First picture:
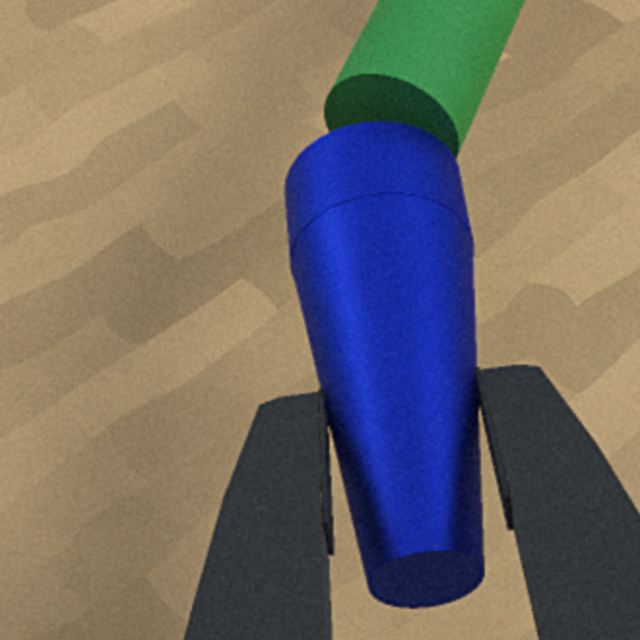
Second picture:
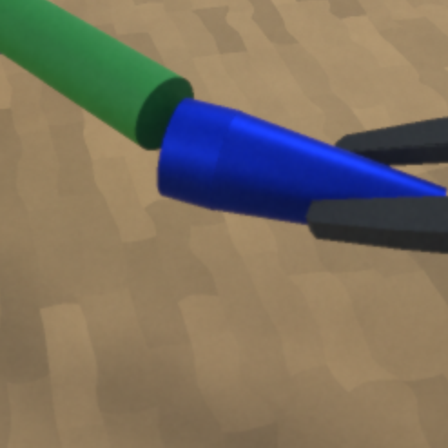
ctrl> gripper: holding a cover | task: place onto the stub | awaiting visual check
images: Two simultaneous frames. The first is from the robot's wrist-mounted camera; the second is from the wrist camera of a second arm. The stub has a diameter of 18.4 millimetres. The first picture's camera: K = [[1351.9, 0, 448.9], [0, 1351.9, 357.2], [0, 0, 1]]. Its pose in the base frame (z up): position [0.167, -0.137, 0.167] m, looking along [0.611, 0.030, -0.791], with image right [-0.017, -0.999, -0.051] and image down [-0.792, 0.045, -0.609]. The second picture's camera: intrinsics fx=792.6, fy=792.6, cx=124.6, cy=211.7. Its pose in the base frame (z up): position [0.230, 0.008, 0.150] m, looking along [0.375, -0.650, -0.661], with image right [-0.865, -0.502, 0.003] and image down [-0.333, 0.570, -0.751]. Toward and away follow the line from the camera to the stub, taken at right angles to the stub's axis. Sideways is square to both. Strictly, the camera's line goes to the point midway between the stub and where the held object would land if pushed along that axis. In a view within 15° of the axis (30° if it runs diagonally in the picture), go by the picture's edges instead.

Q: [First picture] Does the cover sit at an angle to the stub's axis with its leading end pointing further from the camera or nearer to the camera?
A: Further
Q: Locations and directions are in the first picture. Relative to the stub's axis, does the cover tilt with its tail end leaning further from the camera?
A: No
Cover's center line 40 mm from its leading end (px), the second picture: (351, 193)
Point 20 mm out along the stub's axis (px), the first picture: (337, 241)
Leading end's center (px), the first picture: (372, 186)
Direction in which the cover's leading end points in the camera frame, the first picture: [-0.13, -0.79, 0.61]
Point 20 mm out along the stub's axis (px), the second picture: (230, 154)
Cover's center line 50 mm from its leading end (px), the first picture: (417, 515)
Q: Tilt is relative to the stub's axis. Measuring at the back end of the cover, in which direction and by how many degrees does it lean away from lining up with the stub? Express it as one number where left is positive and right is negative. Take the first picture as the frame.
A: -23°
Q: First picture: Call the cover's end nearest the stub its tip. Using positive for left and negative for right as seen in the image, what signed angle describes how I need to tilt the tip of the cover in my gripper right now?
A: -23°
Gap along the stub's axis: 4.9 mm
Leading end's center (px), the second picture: (174, 147)
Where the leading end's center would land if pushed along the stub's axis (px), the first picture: (385, 161)
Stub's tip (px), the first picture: (391, 130)
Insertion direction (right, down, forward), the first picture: [0.30, -0.77, 0.57]
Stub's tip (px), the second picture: (165, 114)
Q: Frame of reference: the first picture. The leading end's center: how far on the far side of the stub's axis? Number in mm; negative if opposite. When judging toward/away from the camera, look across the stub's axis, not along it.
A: +5.9
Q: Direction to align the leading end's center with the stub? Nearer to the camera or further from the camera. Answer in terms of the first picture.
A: Nearer
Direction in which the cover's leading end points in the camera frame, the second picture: [-0.92, -0.27, 0.30]
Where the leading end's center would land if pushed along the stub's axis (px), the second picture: (160, 137)
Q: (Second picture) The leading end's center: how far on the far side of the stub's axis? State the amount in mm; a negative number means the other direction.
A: +3.1
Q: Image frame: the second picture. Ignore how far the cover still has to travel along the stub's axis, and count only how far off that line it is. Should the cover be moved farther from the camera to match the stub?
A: No
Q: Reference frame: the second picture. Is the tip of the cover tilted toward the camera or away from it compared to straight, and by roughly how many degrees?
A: Toward the camera, 18°
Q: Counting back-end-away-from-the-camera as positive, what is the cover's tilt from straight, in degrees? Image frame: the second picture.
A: 18 degrees
